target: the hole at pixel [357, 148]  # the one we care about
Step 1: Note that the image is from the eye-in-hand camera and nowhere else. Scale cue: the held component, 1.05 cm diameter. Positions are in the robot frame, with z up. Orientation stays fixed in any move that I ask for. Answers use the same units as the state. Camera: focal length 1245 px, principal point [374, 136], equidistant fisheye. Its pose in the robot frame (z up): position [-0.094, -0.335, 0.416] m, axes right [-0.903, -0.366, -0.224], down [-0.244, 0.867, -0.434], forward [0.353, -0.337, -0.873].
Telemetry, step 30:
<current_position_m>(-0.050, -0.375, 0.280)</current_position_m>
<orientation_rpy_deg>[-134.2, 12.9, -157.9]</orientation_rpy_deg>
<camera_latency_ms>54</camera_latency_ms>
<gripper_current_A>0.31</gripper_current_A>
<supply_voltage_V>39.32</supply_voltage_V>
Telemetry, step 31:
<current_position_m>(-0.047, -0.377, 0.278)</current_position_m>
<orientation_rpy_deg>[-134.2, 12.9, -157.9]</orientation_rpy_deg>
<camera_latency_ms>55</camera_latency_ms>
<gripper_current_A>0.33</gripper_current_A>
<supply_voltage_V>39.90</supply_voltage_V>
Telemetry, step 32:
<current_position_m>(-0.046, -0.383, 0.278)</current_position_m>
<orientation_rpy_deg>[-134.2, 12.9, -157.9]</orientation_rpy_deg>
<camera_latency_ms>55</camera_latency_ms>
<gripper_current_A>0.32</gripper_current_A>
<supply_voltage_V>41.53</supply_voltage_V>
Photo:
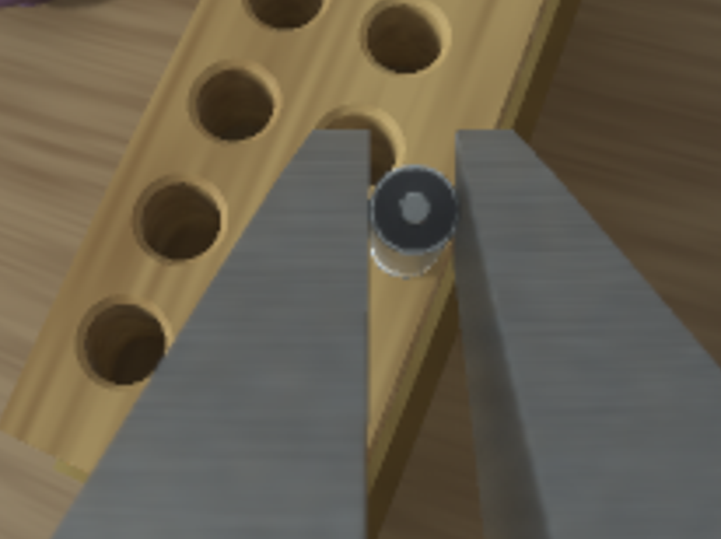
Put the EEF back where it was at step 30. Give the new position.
(-0.050, -0.375, 0.280)

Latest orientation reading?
[-134.2, 12.9, -157.9]
